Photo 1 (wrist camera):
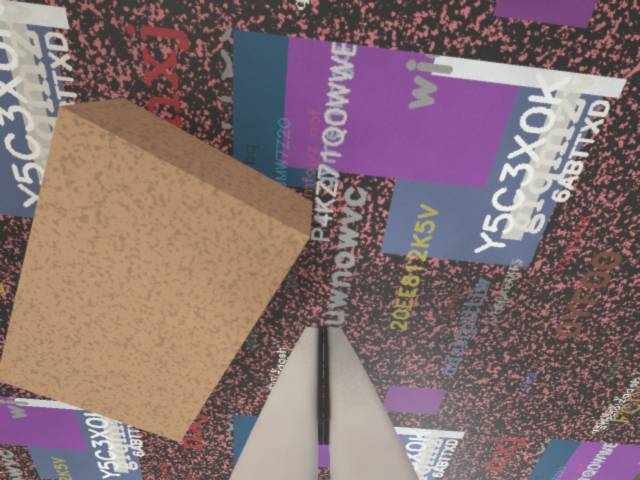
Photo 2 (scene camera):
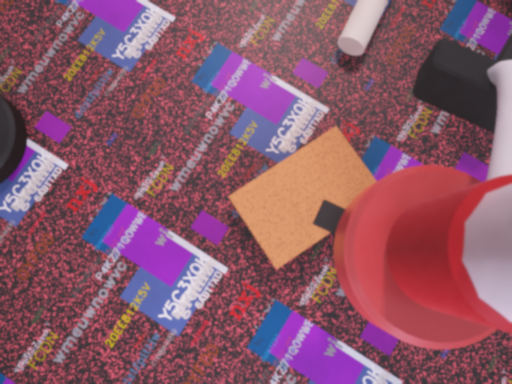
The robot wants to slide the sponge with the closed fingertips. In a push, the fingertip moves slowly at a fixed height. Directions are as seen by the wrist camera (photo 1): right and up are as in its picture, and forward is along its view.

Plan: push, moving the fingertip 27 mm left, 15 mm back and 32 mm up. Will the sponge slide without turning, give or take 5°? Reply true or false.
false

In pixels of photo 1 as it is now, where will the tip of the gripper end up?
(242, 253)

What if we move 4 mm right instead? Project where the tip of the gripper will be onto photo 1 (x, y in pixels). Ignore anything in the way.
(334, 336)

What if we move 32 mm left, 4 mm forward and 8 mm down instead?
(241, 355)

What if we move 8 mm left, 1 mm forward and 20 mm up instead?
(301, 282)

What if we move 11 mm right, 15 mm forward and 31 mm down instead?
(349, 399)
